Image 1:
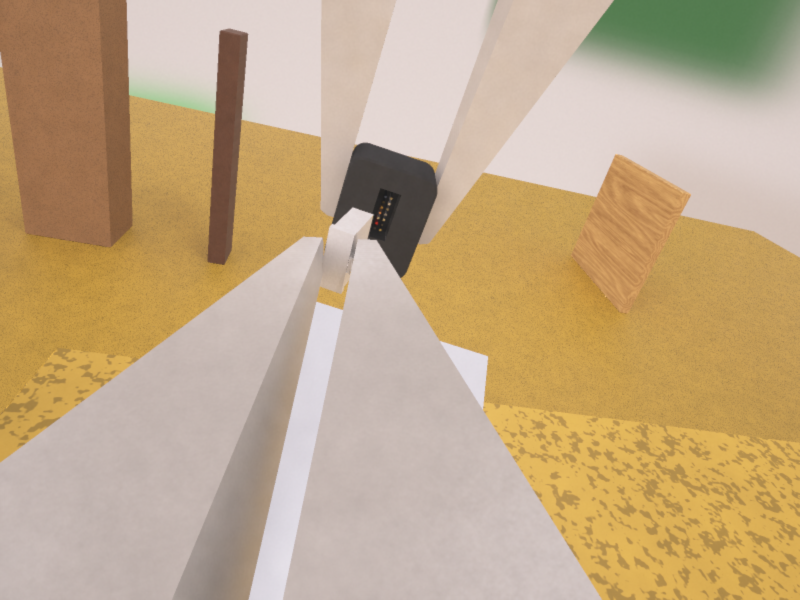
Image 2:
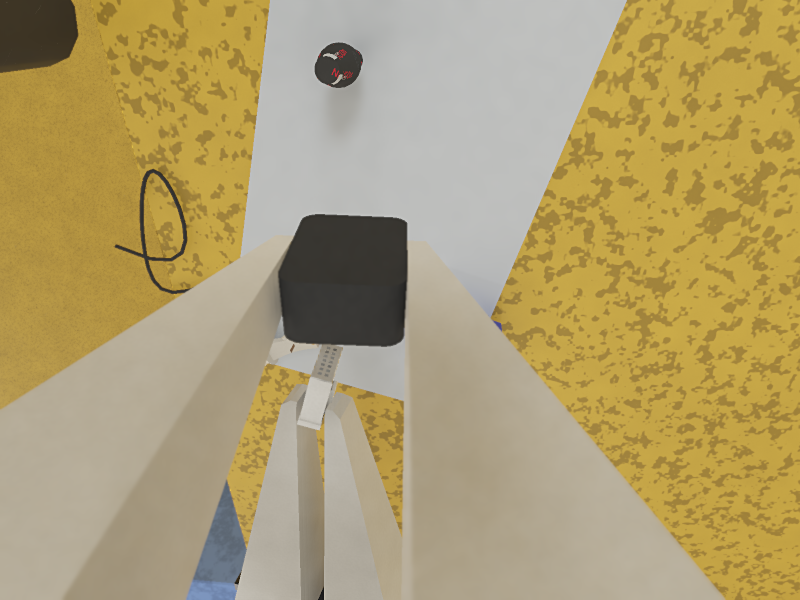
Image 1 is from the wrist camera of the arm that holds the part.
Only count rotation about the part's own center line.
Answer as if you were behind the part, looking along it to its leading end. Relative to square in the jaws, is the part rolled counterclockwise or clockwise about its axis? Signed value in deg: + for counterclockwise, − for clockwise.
-12
